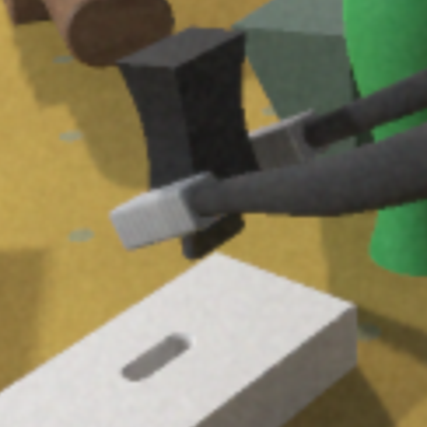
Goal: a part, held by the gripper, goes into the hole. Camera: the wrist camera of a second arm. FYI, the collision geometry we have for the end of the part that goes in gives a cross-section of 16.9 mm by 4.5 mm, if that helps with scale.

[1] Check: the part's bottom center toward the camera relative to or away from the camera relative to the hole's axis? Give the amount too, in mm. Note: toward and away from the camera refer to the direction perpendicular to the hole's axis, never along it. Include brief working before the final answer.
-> Bottom at (214, 242), hole at (158, 356)
Gap along the axis ≈ 19.3 mm
Pushed straight in, it lands at (221, 325)
Its miss has a component of 24.3 px away from the camera
Scale that way ≈ 2.82 px/mm
Offset = 24.3 / 2.82 = 8.6 mm
=> Away, 8.6 mm
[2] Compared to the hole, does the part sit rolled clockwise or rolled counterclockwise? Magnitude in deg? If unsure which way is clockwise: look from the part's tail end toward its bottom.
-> Counterclockwise, 4 deg
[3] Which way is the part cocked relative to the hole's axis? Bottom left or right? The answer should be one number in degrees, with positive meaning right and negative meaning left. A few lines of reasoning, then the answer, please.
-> Bottom at (214, 242)
30 mm back along its center line: (190, 95)
If it were straight, that would be at (202, 100)
The difference has a component of 11.4 px left
At about 5.46 px/mm, that's 11.4 / 5.46 = 2.1 mm
Its tail end leans asin(2.1 / 30) = 4° that way, so its bottom points right
=> +4
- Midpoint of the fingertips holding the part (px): (187, 191)
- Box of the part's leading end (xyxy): [185, 225, 243, 260]
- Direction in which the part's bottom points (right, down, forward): [0.14, 0.89, 0.44]
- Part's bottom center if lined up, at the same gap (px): (149, 272)
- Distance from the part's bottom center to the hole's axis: 15.6 mm
